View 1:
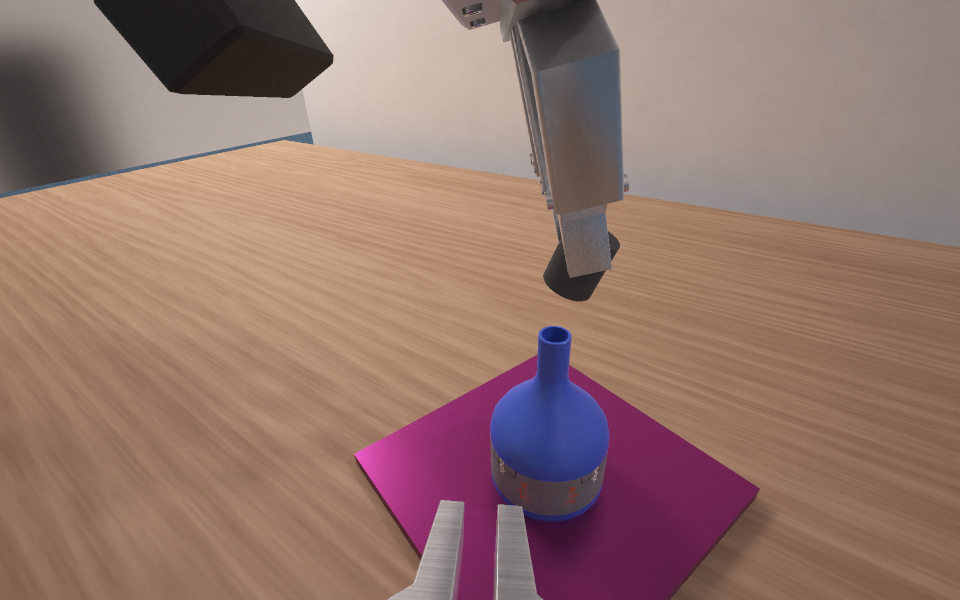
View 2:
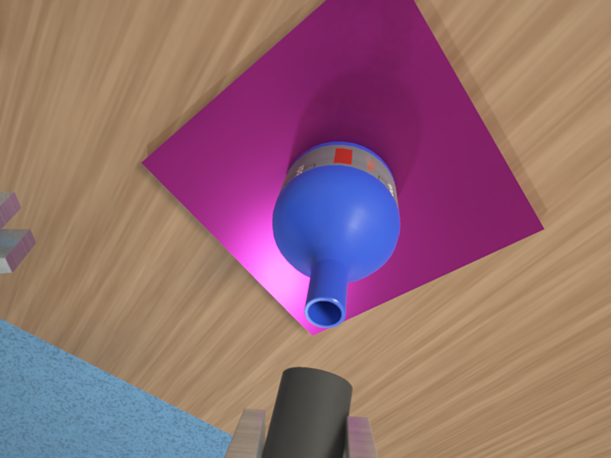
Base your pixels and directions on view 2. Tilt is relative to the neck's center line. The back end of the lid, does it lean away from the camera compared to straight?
Yes
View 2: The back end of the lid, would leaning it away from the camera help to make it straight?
No
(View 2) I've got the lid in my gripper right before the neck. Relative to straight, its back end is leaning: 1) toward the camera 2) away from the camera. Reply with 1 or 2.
2
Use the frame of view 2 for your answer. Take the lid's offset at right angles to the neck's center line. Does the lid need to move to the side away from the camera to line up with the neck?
No
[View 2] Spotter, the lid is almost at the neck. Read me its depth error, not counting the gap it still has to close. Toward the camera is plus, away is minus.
-3 mm
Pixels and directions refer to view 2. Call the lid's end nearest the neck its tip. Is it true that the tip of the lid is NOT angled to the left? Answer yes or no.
yes
